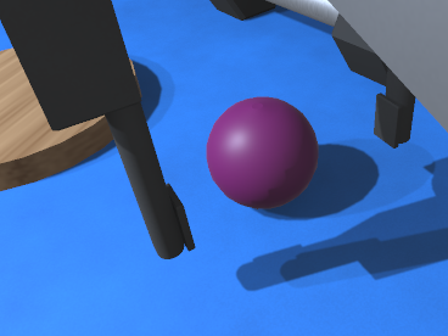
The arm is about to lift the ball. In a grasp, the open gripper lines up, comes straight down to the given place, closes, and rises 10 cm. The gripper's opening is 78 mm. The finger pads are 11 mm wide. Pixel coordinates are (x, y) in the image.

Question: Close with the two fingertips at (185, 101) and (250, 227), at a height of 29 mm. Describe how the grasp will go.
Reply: It slips out as the fingers close.
